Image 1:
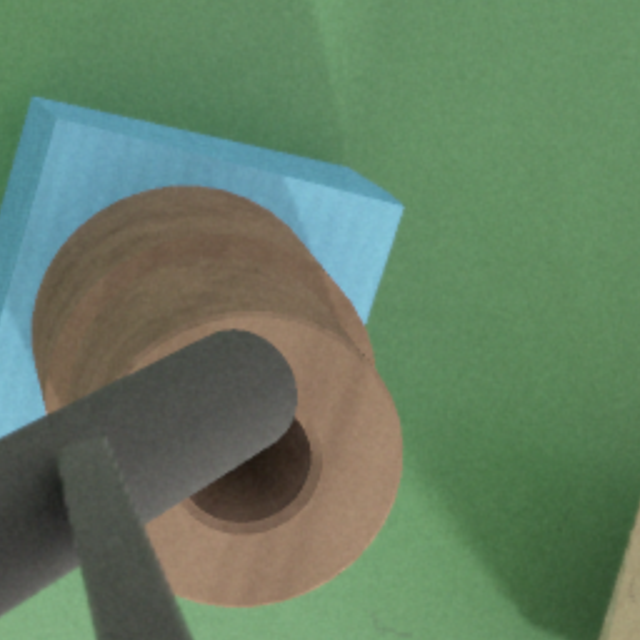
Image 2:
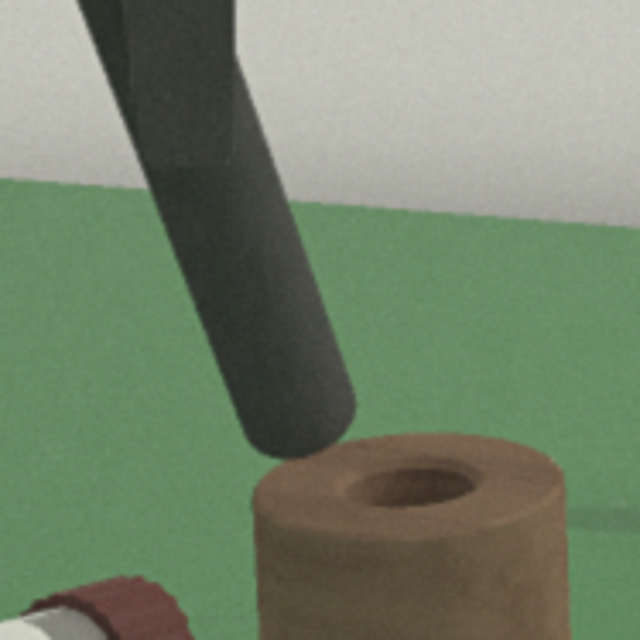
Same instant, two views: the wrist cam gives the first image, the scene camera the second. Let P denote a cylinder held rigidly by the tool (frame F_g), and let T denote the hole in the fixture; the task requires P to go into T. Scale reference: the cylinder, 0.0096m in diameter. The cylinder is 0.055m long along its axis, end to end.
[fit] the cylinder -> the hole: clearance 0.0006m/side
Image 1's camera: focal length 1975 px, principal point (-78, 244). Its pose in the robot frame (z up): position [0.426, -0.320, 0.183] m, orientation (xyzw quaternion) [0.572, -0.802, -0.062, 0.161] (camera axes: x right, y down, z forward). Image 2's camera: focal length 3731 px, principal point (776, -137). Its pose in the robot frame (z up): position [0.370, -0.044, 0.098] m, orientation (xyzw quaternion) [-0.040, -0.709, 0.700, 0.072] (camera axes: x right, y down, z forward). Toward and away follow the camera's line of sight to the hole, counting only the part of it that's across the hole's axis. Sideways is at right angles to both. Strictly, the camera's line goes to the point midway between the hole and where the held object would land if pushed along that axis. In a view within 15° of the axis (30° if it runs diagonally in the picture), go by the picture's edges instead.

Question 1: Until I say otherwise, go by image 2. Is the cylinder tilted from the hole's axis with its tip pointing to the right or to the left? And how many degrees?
11° right
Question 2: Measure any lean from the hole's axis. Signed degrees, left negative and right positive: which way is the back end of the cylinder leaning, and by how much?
-11°
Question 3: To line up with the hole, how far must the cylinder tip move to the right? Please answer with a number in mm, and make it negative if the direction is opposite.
8.7
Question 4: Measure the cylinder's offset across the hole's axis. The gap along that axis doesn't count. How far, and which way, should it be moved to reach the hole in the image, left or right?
8.7 mm right
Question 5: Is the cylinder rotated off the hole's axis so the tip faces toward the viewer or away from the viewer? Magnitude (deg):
32° away
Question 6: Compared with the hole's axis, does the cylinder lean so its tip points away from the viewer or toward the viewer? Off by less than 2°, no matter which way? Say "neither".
Away
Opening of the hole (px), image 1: (245, 463)
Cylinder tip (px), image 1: (238, 390)
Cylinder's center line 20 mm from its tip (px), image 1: (119, 457)
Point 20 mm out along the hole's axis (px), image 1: (294, 562)
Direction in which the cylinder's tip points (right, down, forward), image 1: [0.54, -0.17, 0.82]
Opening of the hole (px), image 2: (408, 481)
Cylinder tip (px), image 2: (299, 412)
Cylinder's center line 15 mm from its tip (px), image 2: (256, 295)
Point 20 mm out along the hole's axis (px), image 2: (398, 247)
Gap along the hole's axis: 6.4 mm
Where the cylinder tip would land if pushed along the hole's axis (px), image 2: (303, 487)
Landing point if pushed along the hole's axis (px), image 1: (225, 364)
